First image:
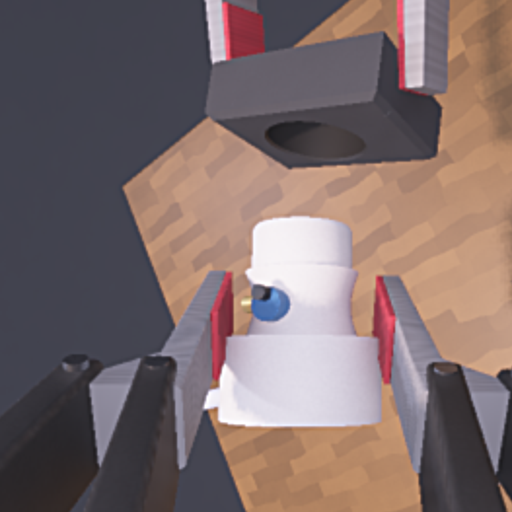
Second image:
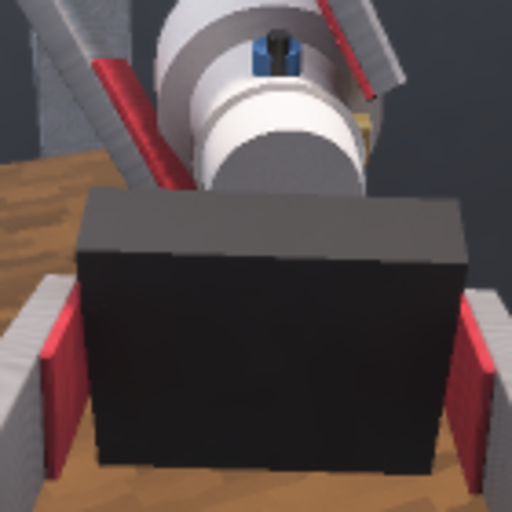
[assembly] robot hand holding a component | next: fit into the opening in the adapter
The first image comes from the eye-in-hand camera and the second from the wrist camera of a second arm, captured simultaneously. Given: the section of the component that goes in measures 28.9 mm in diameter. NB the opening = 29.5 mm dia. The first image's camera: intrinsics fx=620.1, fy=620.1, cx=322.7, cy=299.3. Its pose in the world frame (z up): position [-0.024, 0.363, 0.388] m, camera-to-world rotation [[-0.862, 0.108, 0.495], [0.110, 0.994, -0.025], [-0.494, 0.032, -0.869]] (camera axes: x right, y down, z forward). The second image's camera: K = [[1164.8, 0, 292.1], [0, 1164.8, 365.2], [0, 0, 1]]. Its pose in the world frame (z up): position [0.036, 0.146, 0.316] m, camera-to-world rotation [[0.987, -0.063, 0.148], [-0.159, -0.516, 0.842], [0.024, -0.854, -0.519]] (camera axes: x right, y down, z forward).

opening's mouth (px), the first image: (315, 142)
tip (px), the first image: (302, 228)
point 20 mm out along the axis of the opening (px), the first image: (307, 207)
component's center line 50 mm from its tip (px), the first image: (301, 402)
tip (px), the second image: (286, 198)
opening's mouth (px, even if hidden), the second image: (290, 305)
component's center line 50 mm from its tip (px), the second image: (263, 76)
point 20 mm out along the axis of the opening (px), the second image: (291, 232)
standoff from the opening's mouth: 27 mm
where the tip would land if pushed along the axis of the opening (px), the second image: (284, 294)
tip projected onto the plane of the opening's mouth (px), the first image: (315, 139)
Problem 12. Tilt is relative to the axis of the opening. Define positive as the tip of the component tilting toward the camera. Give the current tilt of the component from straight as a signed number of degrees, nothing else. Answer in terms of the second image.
4
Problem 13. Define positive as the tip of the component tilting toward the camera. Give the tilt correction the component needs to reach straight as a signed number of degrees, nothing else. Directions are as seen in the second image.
-4
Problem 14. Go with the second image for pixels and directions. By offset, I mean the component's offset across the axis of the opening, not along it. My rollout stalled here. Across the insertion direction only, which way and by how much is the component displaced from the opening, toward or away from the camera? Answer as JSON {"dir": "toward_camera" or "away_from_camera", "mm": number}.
{"dir": "toward_camera", "mm": 2}
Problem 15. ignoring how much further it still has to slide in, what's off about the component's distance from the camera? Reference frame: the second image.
it's too close
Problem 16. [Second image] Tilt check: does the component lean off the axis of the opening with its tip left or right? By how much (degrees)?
right, 6 deg
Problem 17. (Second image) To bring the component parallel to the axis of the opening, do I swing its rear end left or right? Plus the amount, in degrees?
right, 6 deg
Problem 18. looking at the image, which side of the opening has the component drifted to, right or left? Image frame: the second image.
left
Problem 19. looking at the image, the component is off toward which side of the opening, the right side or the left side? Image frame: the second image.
the left side
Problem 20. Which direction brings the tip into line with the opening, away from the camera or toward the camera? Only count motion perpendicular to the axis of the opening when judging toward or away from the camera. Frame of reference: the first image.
away
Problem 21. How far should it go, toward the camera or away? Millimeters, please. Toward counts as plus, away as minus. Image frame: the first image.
-2 mm
